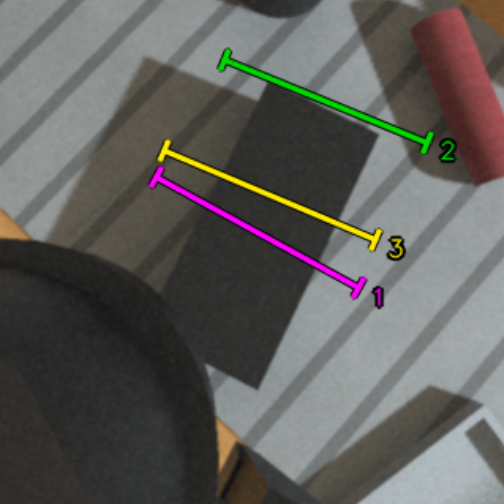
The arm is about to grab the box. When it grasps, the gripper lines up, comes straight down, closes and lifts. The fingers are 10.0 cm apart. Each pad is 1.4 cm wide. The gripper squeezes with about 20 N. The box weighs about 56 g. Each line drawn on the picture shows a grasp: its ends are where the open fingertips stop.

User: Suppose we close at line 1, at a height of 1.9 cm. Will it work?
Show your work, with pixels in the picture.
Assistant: Open fingertips: [156, 177] and [358, 287]
Way in: clear.
The fingers overlap it by 1.8 cm from their tips.
Width at the pads: 5.2 cm
Once gripped, the pads press on it head-on.
Weight: about 56 g
Center of mass: [260, 233], 0.1 cm horizontally from the middle of where it's gripped
The pads can hold that.
Answer: Yes
